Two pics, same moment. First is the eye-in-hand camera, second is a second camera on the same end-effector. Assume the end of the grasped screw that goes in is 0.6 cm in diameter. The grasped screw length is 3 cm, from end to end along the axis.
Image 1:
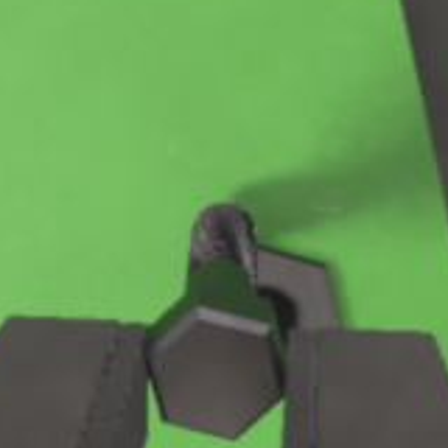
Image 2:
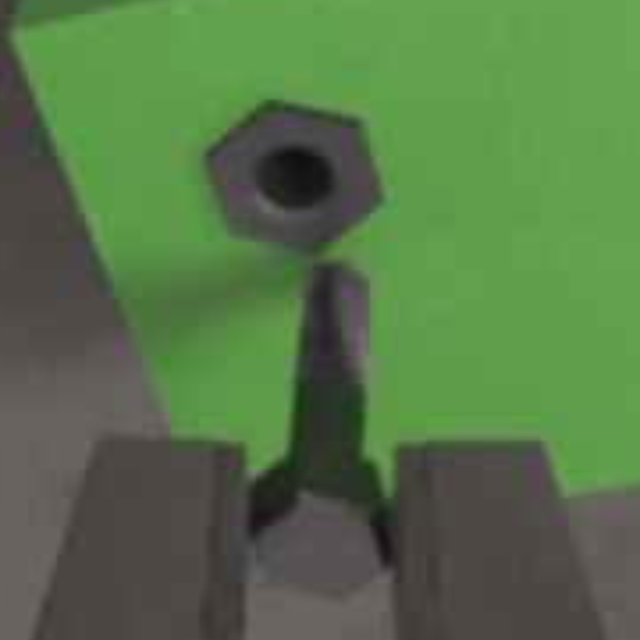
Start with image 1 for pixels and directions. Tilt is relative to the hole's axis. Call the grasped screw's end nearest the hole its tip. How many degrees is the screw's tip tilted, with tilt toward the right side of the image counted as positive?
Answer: -3°
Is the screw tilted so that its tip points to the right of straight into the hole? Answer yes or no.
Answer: no
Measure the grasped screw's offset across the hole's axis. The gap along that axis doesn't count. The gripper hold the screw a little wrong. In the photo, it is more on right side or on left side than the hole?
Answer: Left side
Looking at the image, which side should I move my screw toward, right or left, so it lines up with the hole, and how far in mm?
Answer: Right, 4.9 mm
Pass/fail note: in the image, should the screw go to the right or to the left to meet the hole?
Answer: To the right
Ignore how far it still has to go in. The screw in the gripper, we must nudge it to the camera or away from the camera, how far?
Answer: Away from the camera, 8.9 mm.
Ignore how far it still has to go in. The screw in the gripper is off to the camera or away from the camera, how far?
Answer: To the camera, 8.9 mm.
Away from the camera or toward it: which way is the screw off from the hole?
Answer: toward
